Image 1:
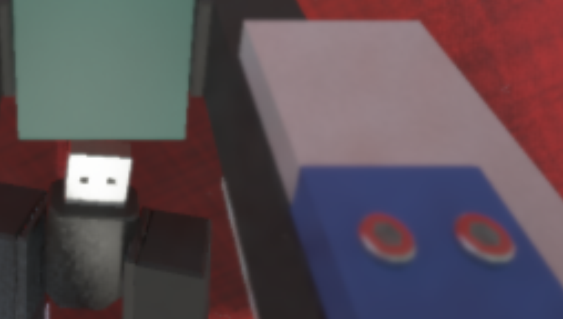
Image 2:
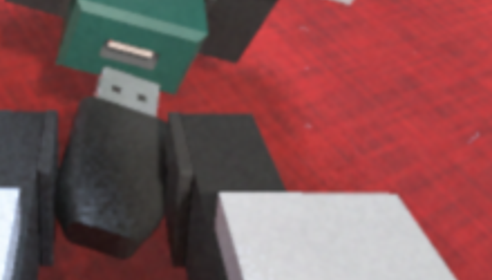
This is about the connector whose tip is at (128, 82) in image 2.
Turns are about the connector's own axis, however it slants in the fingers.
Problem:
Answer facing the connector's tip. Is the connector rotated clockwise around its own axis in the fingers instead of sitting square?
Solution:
no
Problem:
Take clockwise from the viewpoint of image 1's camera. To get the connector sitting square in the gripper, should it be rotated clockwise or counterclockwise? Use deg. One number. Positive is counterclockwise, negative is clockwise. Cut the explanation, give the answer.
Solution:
-17
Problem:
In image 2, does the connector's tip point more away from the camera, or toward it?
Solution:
away
